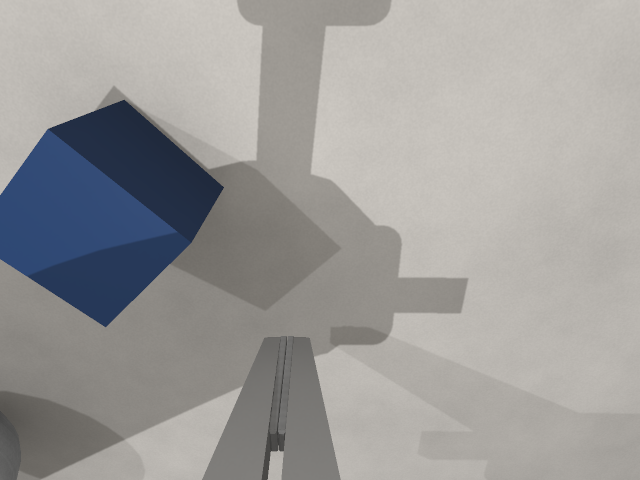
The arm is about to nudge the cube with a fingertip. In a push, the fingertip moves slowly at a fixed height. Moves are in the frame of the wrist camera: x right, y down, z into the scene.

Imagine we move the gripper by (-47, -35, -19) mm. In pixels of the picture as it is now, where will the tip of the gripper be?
(112, 236)

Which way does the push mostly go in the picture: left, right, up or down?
left

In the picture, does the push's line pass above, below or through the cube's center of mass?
Below it

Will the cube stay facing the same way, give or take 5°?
No
